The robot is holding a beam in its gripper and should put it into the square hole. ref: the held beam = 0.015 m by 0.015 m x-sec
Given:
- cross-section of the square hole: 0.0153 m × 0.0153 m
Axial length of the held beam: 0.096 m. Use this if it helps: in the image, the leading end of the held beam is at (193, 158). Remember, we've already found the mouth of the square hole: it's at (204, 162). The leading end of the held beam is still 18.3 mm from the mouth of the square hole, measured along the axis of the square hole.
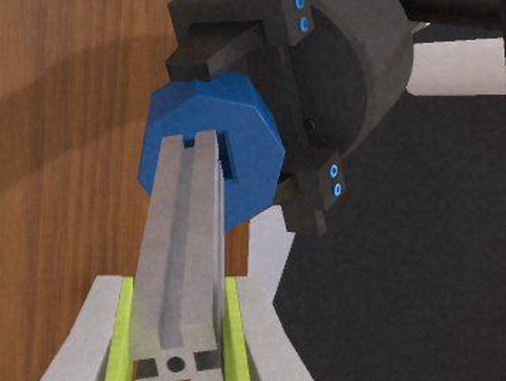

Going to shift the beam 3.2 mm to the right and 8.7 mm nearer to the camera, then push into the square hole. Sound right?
Not yet. That move goes the wrong way. Swing the beam's rear end 2 deg to the right, pivoting on its tip. Shift the beam 3.2 mm to the right and 8.7 mm further from the camera. Then slide it straight in.
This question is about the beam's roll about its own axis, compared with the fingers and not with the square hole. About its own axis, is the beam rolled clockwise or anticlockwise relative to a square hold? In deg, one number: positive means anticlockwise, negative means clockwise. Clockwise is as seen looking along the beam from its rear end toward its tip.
10
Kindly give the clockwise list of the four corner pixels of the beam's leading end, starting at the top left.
(162, 137), (215, 129), (223, 178), (171, 185)
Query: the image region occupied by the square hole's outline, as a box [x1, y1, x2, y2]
[175, 134, 233, 189]
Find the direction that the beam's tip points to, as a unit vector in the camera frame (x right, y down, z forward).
[-0.02, -0.36, 0.93]
